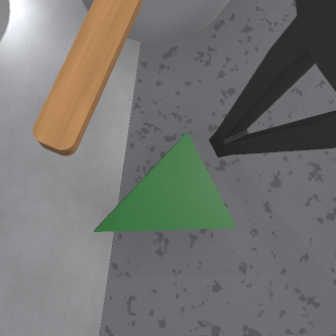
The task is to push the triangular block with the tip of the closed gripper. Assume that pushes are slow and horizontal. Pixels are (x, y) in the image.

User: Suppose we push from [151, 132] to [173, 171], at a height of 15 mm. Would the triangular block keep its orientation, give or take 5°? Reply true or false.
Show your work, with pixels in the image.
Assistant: In the image, it goes mostly down.
The center of mass is at [167, 197].
The push's line passes right of the center of mass.
Pushing down, right of the center of mass, turns it clockwise.
Answer: false
